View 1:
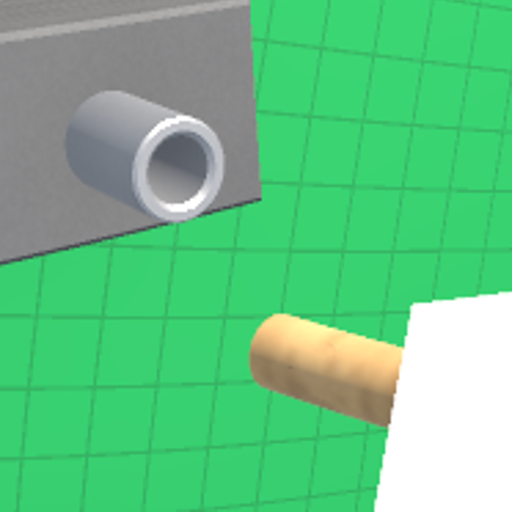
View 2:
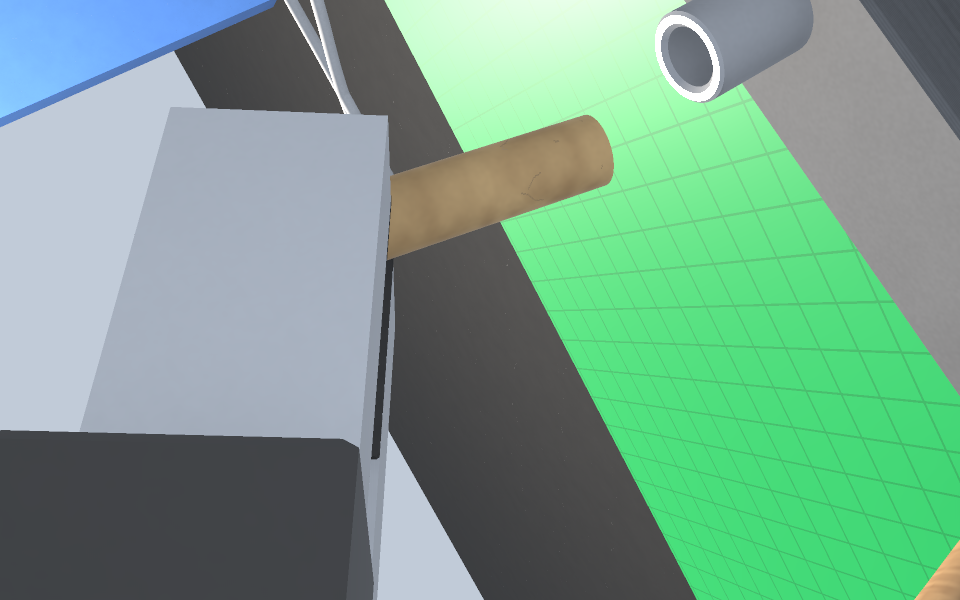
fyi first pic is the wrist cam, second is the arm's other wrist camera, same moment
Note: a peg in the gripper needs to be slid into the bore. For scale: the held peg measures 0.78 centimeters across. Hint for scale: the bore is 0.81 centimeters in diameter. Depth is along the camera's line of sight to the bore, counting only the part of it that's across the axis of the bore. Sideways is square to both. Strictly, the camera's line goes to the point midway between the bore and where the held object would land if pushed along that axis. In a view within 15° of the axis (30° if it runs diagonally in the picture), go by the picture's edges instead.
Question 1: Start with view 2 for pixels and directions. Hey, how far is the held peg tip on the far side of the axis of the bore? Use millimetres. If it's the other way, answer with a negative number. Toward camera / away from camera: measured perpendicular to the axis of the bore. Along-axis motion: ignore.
-13
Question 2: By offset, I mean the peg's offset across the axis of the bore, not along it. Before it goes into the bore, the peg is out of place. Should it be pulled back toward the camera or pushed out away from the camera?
Pushed out
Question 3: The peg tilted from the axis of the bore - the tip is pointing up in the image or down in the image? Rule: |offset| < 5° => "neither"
down
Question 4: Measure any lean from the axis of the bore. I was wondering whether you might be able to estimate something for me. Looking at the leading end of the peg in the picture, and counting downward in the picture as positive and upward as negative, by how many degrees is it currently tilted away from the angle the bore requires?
+10°
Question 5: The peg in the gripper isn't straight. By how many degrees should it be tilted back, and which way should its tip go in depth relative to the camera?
3°, tip away from the camera
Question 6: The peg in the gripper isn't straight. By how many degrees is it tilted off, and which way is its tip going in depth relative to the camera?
3°, tip toward the camera
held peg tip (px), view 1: (276,351)
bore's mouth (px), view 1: (181,171)
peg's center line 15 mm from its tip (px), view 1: (396,388)
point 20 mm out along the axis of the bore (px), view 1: (287,215)
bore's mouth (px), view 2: (686,59)
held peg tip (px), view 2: (594,150)
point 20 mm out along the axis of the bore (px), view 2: (564,126)
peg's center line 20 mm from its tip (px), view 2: (422,207)
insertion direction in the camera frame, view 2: [0.81, -0.49, 0.33]
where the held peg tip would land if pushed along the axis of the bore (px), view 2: (761,54)
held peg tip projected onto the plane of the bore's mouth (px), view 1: (142,281)
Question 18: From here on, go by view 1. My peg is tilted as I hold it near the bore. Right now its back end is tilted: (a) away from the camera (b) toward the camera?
a
